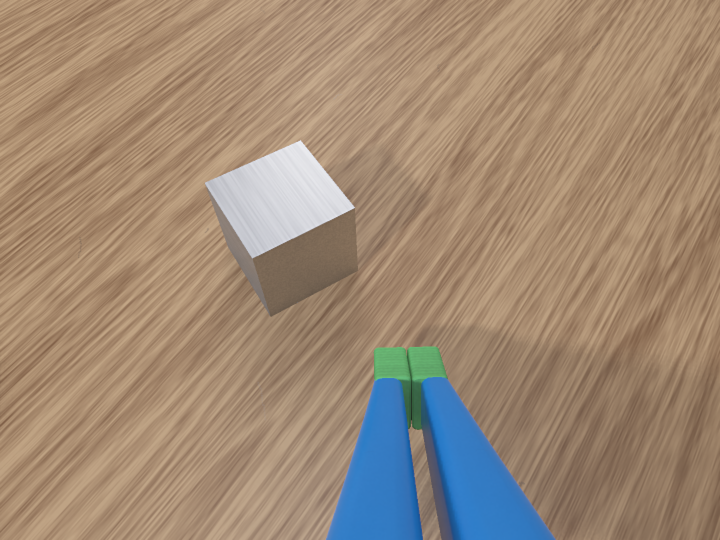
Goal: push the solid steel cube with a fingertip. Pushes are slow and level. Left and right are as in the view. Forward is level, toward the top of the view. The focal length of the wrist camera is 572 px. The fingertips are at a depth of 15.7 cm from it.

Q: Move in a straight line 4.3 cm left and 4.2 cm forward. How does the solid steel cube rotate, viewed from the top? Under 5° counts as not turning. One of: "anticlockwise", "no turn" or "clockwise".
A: clockwise
